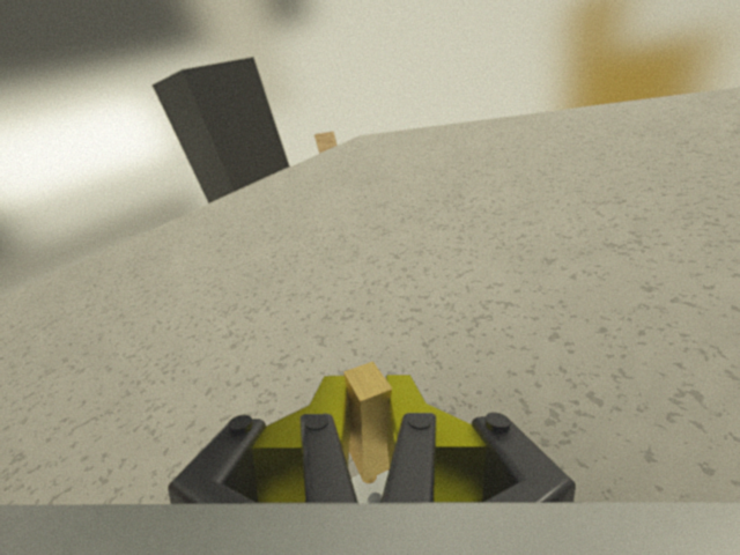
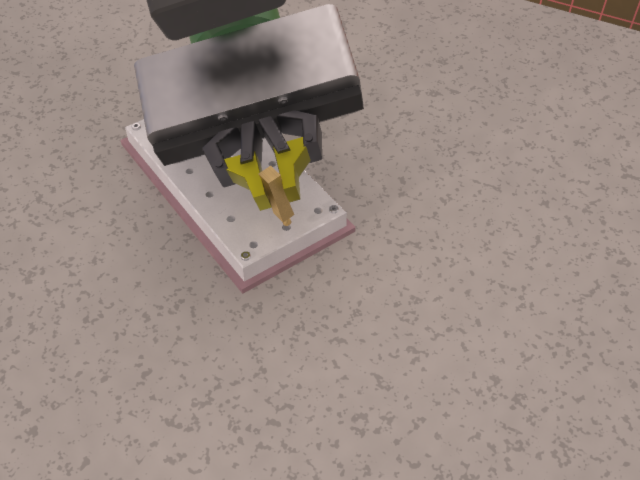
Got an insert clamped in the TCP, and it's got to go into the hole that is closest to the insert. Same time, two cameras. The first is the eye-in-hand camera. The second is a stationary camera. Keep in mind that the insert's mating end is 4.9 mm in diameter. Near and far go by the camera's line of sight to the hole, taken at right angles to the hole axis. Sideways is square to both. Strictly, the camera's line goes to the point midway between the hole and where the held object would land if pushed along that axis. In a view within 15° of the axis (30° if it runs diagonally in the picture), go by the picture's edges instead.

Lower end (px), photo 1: (368, 475)
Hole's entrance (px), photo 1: (374, 501)
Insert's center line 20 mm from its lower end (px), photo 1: (368, 434)
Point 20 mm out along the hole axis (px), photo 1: (359, 464)
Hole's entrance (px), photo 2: (286, 227)
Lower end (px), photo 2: (287, 222)
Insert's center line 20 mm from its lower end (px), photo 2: (278, 200)
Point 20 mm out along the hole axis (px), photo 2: (285, 203)
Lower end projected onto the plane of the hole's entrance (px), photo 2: (287, 231)
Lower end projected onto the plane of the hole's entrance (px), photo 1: (374, 489)
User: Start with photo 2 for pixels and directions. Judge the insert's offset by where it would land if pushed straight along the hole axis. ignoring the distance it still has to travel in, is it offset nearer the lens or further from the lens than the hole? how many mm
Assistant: nearer the lens, 3.4 mm
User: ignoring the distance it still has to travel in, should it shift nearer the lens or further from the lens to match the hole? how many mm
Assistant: further from the lens, 3.4 mm
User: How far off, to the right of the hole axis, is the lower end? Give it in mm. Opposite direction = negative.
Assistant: +0.5
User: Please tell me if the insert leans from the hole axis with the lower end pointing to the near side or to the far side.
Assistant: Far side
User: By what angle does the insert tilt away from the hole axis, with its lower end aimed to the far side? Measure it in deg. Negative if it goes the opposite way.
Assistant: +2
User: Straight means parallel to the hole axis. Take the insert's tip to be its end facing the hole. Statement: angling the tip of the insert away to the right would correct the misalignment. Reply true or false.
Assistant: false
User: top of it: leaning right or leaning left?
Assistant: left
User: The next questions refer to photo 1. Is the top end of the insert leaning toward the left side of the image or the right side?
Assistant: Right side
